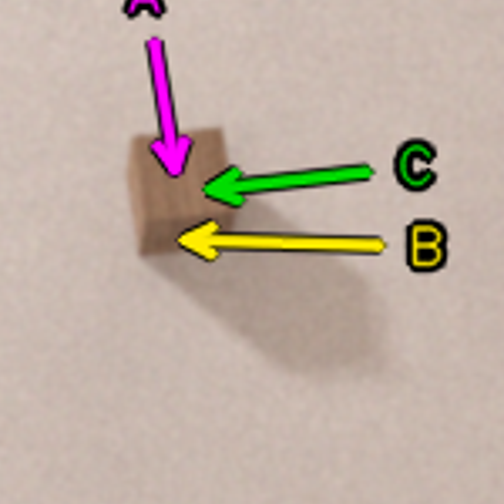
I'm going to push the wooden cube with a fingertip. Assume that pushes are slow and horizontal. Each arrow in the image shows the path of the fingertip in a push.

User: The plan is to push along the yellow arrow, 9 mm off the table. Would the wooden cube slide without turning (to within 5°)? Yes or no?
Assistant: No
